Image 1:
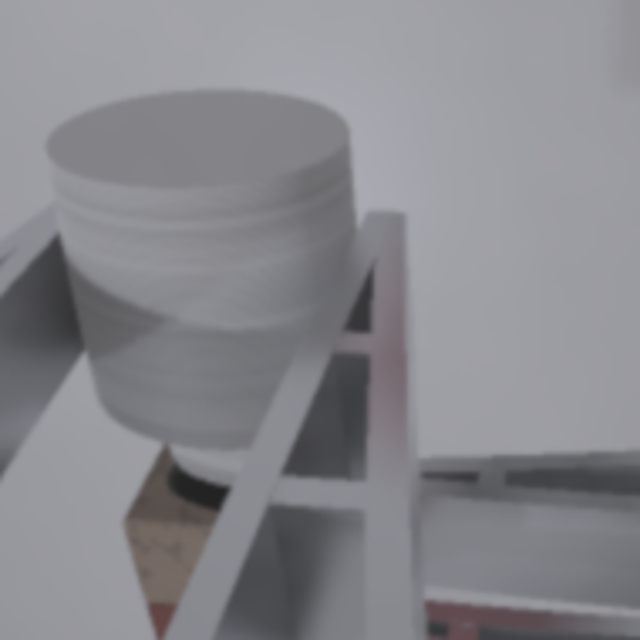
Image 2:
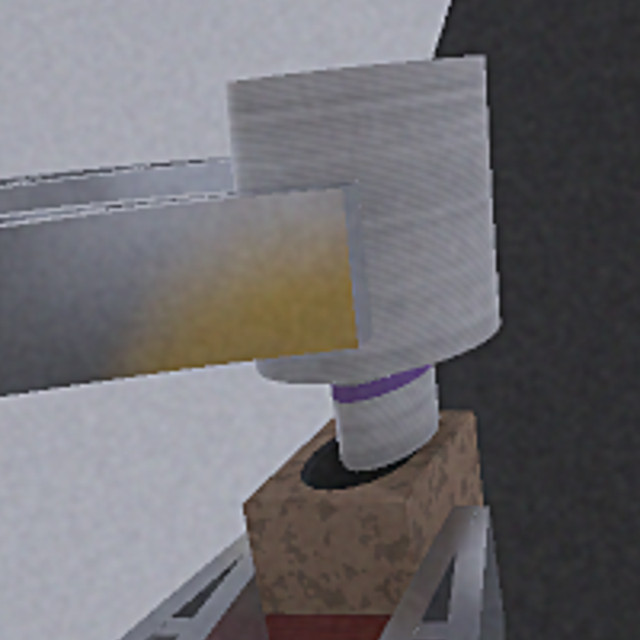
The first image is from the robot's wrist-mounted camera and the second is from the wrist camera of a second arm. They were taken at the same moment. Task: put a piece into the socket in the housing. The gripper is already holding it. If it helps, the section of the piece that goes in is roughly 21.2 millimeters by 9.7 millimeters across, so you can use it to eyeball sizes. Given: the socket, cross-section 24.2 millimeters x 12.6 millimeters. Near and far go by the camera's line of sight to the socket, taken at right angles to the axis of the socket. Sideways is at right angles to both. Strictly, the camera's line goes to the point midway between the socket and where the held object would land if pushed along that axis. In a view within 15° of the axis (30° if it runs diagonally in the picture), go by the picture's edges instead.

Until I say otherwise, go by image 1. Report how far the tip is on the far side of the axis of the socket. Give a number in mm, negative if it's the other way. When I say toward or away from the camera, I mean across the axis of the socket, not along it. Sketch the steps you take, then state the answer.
Image 1: tip at x=245, y=464, socket at x=260, y=480
Image 2: tip at x=392, y=442, socket at x=365, y=451
Let g be the gap along the axis, d the offset away from image 1's camera, and s the offset to the right in image 1
s ≈ -1.5 mm
In image 1 it looks 2.3 mm out along the axis: 0.8 g + 0.61 d = 2.3
In image 2 it looks 3.5 mm across the axis (right is positive): 1.0 d + 0.02 s = 3.5
Solving: g = 0.2 mm, d = 3.5 mm
Answer: 3.5
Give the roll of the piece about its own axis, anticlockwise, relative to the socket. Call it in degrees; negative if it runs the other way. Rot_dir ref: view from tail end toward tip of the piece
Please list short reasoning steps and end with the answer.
Across its tip, its midline runs from x=180, y=453 to x=314, y=476
Matched to the socket, that would run from x=176, y=459 to x=317, y=469
So it's rolled about 8° clockwise
Answer: -8
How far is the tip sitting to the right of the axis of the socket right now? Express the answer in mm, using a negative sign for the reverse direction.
-1.5
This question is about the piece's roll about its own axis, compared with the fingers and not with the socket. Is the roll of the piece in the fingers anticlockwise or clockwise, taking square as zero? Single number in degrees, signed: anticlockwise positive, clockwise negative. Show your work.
Across its tip, its midline runs from x=180, y=453 to x=314, y=476
Square in the fingers, that would run from x=176, y=459 to x=317, y=469
So it's rolled about 8° clockwise
Answer: -8
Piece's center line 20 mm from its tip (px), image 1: x=222, y=334
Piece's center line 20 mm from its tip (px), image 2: x=375, y=285
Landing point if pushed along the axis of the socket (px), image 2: x=392, y=443
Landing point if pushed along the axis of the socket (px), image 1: x=245, y=465
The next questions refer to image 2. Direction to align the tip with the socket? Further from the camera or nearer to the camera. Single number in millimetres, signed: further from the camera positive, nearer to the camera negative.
-1.6
